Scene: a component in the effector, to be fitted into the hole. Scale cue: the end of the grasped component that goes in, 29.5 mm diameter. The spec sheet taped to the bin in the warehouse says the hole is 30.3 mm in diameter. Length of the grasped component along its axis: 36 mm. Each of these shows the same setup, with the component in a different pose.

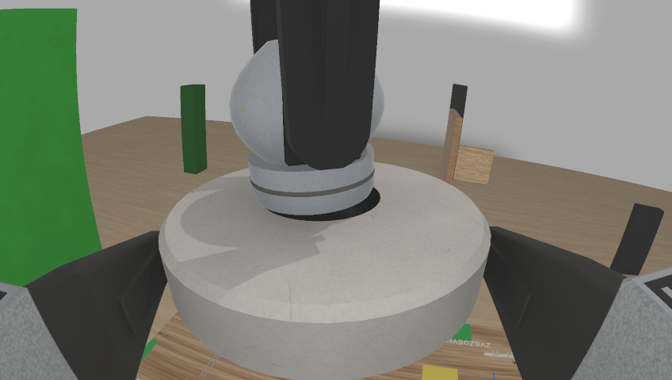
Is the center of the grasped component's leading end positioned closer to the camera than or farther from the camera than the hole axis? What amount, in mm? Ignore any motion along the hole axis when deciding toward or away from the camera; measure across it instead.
2.4 mm closer

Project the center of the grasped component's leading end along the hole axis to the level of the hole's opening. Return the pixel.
(313, 198)

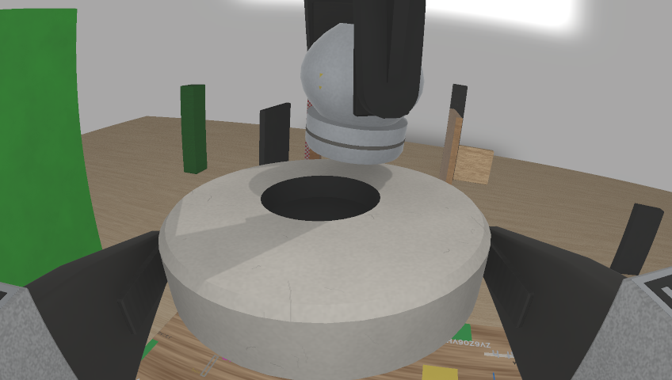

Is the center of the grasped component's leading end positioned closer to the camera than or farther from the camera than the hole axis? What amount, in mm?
20.4 mm farther

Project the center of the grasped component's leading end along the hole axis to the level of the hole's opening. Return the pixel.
(353, 170)

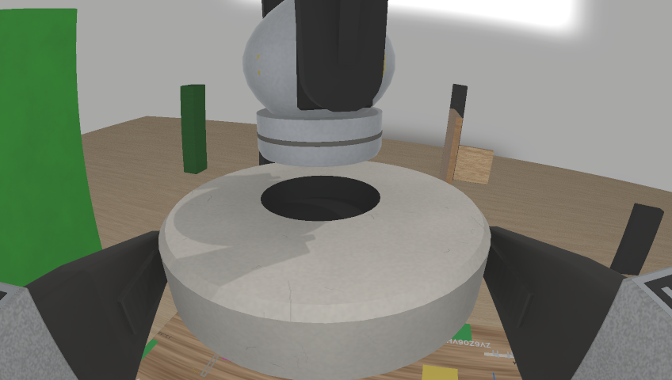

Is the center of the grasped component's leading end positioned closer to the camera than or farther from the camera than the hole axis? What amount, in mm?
0.0 mm

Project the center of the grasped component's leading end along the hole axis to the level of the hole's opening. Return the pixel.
(320, 194)

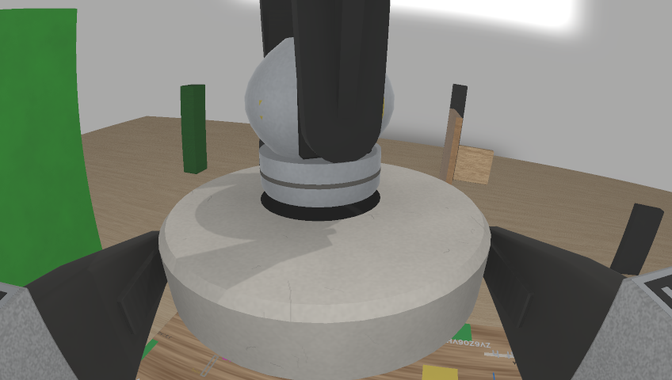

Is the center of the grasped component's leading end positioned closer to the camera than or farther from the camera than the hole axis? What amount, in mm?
0.3 mm farther

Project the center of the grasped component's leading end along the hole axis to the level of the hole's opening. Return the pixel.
(320, 194)

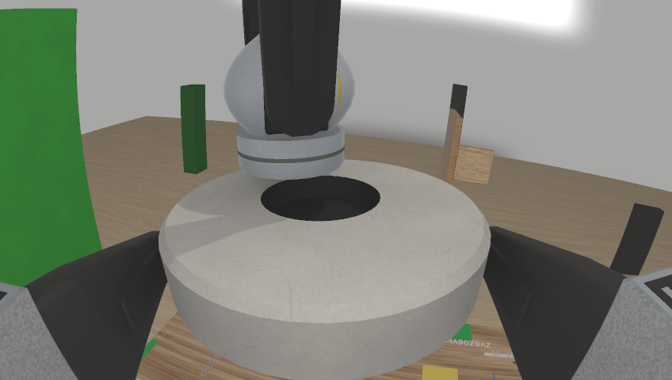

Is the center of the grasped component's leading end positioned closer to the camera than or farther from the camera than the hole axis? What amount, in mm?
12.1 mm farther

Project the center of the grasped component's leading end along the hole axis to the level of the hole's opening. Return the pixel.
(292, 179)

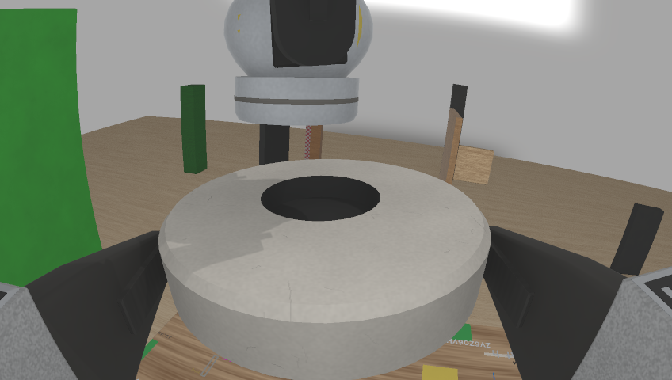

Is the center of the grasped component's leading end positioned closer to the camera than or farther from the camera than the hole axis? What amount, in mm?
2.2 mm farther

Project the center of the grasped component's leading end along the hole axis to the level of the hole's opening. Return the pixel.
(298, 192)
